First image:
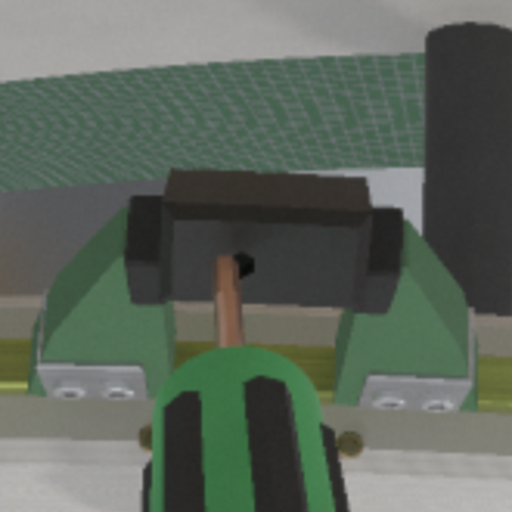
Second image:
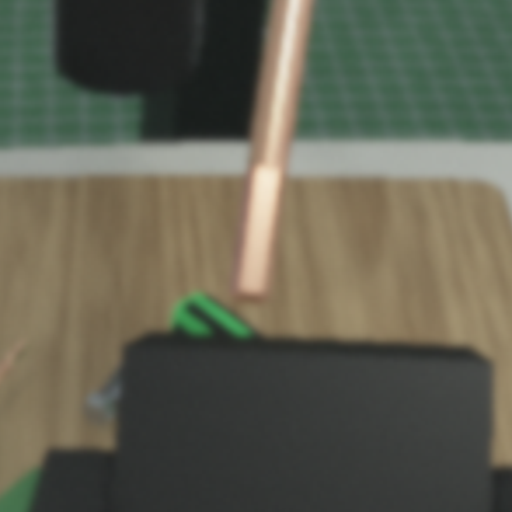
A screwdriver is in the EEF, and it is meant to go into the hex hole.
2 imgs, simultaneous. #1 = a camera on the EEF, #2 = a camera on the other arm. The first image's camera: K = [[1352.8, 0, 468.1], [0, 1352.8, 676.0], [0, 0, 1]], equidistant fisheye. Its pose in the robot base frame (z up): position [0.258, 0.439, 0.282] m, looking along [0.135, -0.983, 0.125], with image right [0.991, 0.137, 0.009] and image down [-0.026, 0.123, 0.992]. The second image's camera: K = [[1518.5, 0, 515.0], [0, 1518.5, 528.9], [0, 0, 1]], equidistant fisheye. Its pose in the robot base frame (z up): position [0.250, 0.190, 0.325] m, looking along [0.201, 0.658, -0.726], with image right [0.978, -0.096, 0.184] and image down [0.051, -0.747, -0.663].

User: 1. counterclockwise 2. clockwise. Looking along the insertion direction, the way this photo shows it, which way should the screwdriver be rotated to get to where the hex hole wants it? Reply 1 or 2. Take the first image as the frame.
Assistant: 1

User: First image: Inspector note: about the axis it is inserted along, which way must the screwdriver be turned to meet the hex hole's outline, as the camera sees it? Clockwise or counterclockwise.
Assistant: counterclockwise

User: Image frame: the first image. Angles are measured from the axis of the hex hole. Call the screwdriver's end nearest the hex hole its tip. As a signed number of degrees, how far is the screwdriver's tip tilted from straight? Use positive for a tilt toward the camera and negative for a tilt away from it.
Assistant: +3°

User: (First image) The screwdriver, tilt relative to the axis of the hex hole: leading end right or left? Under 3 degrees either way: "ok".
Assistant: left

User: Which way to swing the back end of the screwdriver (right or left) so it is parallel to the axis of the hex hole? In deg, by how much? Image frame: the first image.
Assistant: left, 4 degrees

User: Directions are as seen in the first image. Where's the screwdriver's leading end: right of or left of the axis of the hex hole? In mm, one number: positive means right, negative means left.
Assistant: -1.9

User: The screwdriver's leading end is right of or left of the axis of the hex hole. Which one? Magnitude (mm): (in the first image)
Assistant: left, 1.9 mm

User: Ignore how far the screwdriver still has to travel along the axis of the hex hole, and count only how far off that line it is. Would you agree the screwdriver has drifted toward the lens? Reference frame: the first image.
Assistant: Yes

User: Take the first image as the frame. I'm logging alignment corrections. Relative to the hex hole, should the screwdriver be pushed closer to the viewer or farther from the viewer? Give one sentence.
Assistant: It should be pushed farther from the viewer.

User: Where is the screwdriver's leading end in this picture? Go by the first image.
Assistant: [224, 265]

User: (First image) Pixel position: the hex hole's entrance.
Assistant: [241, 265]

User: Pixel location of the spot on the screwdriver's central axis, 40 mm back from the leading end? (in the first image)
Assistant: [238, 441]

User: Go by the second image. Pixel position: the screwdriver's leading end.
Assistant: [248, 299]

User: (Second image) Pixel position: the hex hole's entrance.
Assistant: [270, 353]

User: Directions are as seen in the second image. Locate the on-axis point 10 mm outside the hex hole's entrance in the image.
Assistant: [278, 225]

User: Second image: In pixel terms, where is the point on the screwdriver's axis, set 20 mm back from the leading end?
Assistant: [284, 57]

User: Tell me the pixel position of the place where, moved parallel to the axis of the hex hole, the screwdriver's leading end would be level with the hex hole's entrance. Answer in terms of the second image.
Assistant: [245, 358]

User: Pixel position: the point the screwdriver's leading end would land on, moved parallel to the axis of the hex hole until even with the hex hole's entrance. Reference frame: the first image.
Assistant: [226, 252]

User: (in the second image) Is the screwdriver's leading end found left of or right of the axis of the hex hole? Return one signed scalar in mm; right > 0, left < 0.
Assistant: -1.8

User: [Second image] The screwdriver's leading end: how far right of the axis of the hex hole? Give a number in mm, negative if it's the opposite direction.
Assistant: -1.8

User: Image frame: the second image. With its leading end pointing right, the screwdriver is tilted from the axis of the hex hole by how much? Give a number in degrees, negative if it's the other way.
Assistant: -4

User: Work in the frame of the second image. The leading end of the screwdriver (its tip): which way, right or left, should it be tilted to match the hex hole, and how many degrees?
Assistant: Right, 4°
